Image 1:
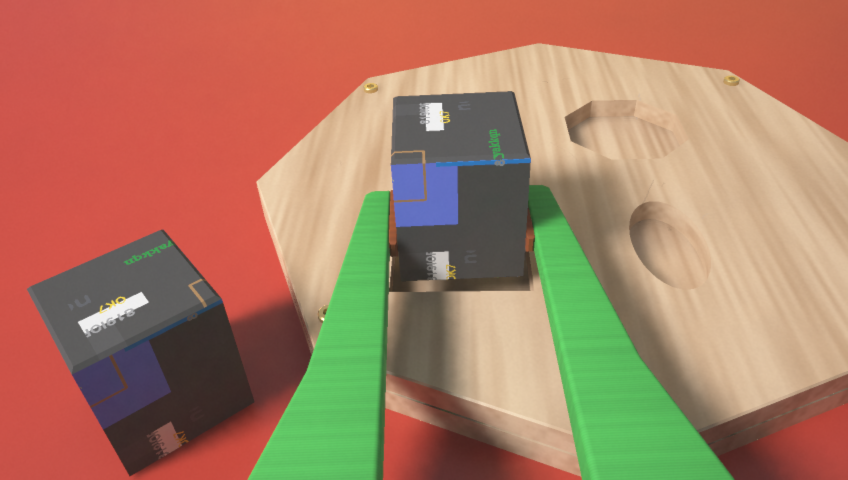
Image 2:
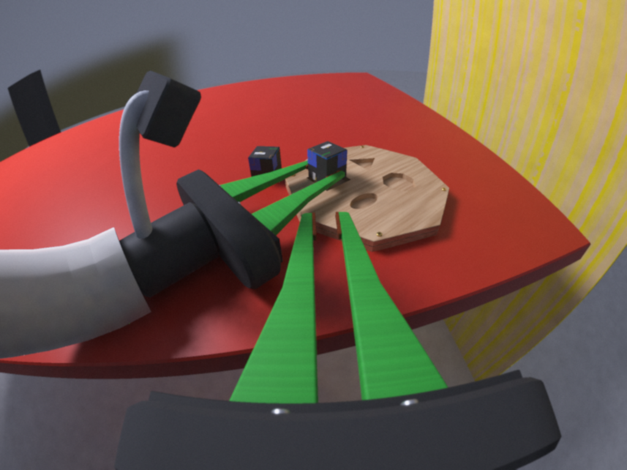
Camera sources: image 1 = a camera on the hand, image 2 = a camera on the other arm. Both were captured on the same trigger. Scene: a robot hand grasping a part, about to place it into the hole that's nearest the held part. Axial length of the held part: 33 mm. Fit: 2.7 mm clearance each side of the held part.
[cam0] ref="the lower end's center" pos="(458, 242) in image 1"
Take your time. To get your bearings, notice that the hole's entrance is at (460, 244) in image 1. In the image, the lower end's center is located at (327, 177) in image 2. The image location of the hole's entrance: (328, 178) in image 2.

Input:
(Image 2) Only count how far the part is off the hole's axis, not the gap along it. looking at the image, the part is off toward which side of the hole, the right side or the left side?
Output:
the left side
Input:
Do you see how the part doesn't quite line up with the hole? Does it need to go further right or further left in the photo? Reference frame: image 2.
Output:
It needs to go further right.
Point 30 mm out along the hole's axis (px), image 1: (459, 138)
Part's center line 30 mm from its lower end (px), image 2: (327, 151)
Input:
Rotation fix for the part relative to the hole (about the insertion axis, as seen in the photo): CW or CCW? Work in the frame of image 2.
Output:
CW
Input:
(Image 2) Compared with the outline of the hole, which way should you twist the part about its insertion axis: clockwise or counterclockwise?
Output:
Twist it clockwise.
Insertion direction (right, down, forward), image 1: [0.03, 0.77, 0.64]
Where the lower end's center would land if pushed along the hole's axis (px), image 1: (458, 248)
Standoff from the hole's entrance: 1.9 mm
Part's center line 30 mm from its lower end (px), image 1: (457, 134)
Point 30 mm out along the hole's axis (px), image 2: (328, 152)
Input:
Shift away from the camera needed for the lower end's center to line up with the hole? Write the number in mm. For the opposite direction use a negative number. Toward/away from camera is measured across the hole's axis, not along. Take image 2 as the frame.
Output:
0.6
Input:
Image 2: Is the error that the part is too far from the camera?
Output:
No
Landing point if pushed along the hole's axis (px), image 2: (327, 178)
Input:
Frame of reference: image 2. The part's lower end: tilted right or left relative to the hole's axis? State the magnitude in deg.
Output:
Right, 0.1 deg
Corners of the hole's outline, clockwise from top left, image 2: (306, 177), (330, 167), (351, 179), (327, 191)
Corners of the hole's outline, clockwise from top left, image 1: (397, 205), (522, 203), (534, 290), (388, 292)
